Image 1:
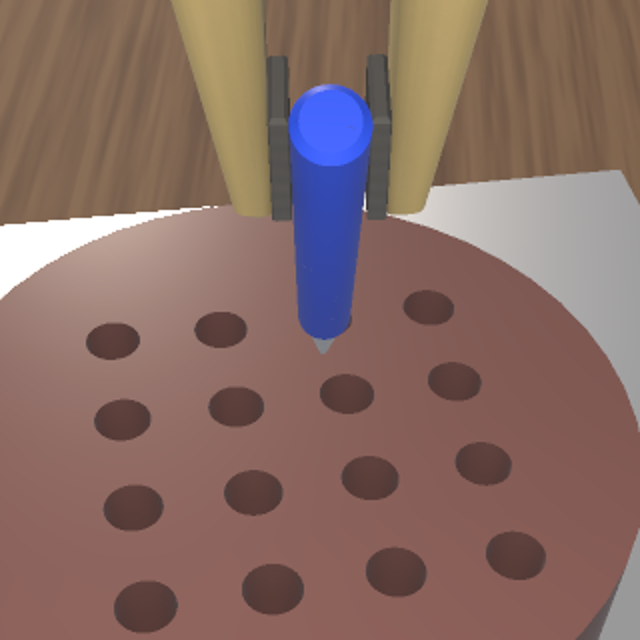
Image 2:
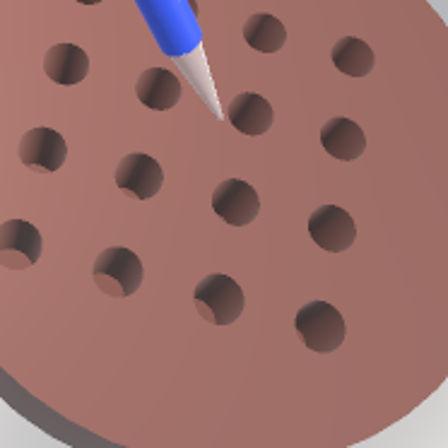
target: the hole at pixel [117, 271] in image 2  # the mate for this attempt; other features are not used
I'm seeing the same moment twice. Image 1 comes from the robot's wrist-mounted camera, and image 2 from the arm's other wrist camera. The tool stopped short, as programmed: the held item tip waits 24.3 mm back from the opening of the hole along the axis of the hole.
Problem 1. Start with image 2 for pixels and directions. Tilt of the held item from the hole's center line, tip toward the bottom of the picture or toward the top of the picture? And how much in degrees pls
down, 14 degrees
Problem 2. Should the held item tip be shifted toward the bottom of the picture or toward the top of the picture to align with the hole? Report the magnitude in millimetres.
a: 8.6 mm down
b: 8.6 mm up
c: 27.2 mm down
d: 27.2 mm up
c
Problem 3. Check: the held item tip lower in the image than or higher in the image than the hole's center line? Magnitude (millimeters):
higher, 27.2 mm
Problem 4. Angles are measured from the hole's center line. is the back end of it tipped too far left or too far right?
left
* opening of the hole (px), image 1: (483, 463)
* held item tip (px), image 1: (323, 350)
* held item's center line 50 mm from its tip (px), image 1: (325, 271)
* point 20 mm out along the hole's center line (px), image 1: (498, 391)
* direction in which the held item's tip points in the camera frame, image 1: [-0.02, 0.07, 1.00]
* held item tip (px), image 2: (219, 117)
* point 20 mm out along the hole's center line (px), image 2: (134, 247)
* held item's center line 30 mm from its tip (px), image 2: (173, 26)
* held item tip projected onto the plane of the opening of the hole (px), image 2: (193, 157)
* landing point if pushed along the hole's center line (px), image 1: (319, 439)
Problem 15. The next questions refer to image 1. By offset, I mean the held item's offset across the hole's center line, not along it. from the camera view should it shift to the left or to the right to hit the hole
to the right
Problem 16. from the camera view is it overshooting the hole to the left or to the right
to the left
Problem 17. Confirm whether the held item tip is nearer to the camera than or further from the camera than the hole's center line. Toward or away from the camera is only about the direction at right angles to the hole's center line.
further
